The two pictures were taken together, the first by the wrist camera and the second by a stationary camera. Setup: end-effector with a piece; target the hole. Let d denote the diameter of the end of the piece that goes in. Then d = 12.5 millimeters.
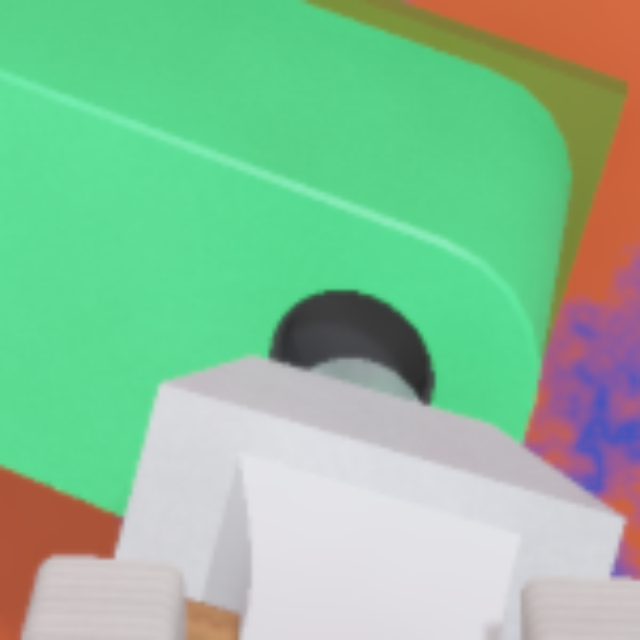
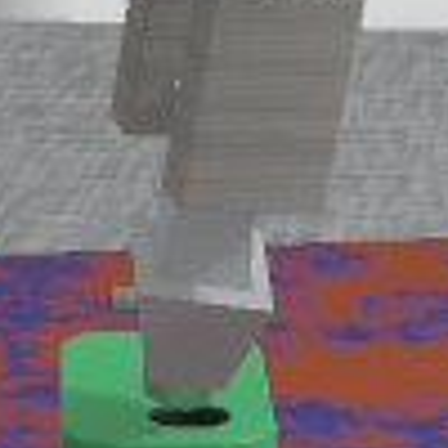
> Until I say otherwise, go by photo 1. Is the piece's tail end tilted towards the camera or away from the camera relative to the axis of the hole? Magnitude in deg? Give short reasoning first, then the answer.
Tip at (351, 430)
20 mm back along its center line: (351, 567)
If it were straight, that would be at (303, 590)
The difference has a component of 36.6 px towards the camera
At about 12.19 px/mm, that's 36.6 / 12.19 = 3.0 mm
Its tail end leans asin(3.0 / 20) = 9° that way, so its tip points away from the camera
Answer: 9 deg towards
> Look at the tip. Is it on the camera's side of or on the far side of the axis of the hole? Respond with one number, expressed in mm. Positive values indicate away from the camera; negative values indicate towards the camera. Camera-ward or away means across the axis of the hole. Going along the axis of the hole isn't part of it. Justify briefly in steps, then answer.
Photo 1: tip at (351, 430), hole at (351, 369)
Photo 2: tip at (177, 393), hole at (189, 416)
Let g be the gap along the axis, d the offset away from photo 1's camera, and s the offset to the right in photo 1
s ≈ 1.5 mm
In photo 1 it looks 4.3 mm out along the axis: 0.54 g + 0.84 d - 0.01 s = 4.3
In photo 2 it looks 3.8 mm out along the axis: 0.96 g - 0.01 d - 0.3 s = 3.8
Solving: g = 4.5 mm, d = 2.3 mm
Answer: 2.3
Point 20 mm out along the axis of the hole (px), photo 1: (303, 518)
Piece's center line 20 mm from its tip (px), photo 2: (196, 284)
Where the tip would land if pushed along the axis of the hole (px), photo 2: (177, 418)
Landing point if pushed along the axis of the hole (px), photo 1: (361, 399)
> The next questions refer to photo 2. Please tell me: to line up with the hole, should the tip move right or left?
Right
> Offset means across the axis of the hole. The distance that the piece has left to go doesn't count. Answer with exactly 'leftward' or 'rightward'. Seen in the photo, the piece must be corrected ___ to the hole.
rightward
